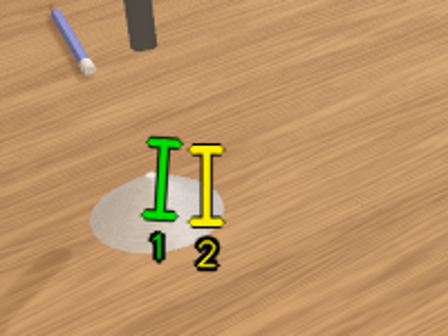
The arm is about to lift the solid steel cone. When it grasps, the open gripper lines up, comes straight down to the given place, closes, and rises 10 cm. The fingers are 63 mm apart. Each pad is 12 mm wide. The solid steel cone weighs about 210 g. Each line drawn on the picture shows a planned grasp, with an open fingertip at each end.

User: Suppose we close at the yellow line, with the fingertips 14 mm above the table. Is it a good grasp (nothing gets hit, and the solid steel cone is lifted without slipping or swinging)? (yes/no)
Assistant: no
